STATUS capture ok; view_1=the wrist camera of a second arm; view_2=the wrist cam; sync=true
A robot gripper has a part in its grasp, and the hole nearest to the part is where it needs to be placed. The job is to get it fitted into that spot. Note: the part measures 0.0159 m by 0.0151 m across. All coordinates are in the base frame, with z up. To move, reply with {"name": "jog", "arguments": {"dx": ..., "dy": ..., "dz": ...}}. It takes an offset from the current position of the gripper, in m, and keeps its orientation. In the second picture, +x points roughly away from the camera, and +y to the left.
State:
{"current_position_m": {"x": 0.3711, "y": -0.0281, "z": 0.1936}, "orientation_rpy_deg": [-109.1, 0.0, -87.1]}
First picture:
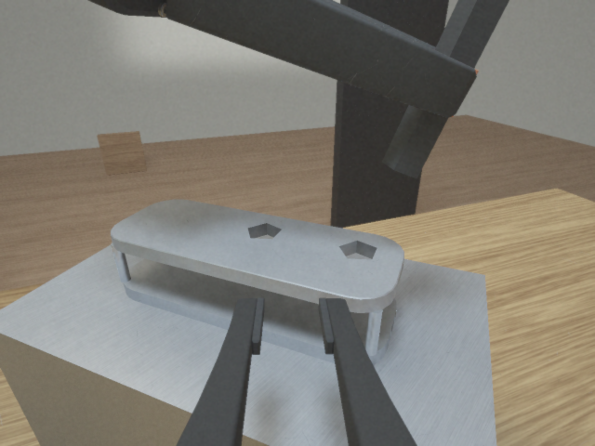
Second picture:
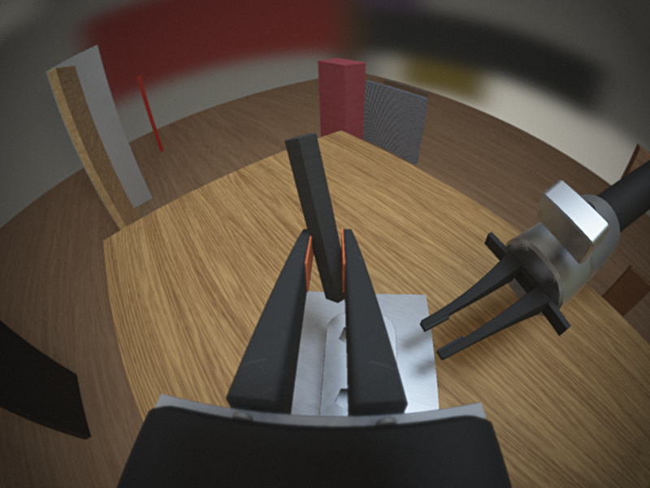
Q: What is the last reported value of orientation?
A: [-109.1, 0.0, -87.1]

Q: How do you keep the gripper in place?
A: {"name": "jog", "arguments": {"dx": 0.0000, "dy": 0.0000, "dz": 0.0000}}

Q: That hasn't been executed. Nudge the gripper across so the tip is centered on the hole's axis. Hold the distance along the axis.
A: {"name": "jog", "arguments": {"dx": -0.0123, "dy": -0.0099, "dz": 0.0000}}
